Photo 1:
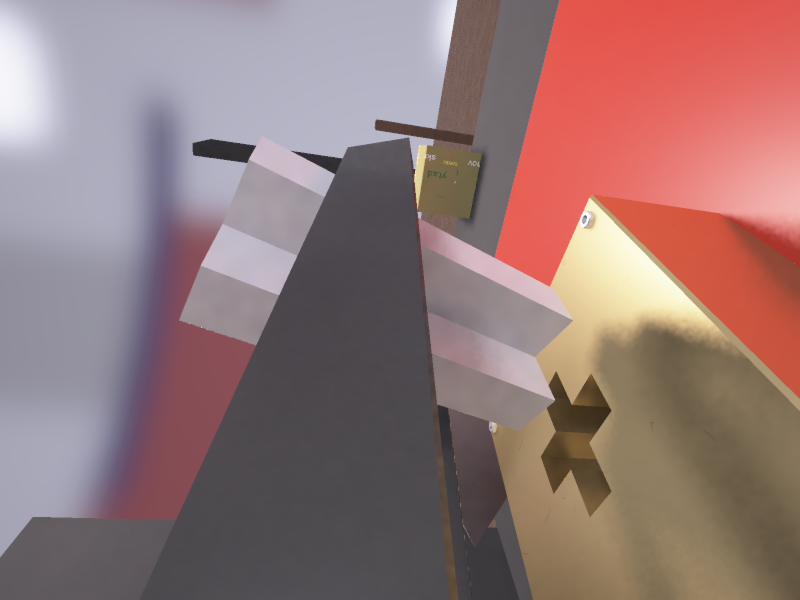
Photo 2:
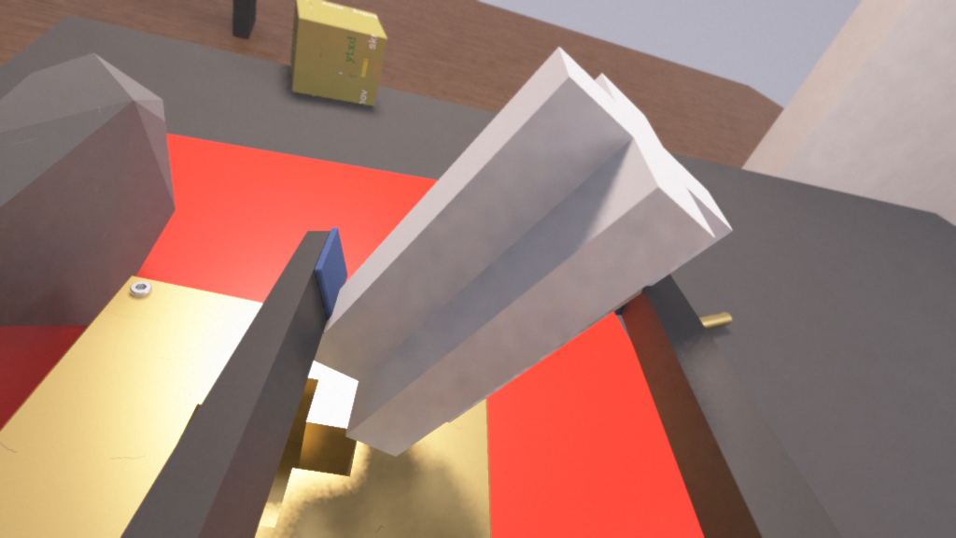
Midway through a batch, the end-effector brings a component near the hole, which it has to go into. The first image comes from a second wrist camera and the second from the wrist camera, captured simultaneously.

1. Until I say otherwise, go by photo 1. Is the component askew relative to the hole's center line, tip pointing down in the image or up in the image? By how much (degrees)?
down, 12.5°
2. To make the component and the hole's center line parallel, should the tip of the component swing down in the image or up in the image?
up
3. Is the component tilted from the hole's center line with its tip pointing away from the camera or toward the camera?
away
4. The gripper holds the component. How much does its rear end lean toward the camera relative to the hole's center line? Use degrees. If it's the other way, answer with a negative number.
18.7
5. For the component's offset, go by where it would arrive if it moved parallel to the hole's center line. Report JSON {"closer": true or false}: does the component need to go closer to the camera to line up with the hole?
{"closer": false}
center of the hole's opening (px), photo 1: [571, 436]
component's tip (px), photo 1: [511, 355]
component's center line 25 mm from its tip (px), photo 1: [431, 321]
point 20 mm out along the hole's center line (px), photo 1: [502, 432]
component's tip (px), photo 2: [385, 370]
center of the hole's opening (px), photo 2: [273, 439]
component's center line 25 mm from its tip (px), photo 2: [453, 311]
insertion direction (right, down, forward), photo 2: [-0.31, 0.75, 0.59]
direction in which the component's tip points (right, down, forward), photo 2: [-0.64, 0.57, 0.51]
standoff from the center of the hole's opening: 21.9 mm
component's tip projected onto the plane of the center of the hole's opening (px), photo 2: [368, 424]
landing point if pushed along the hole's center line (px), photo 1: [591, 361]
